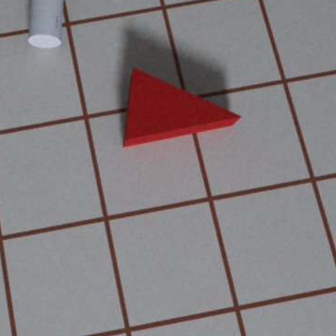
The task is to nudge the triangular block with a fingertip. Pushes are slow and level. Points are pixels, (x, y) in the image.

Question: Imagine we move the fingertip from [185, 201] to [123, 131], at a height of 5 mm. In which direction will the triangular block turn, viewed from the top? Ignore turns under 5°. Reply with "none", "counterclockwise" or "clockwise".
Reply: clockwise
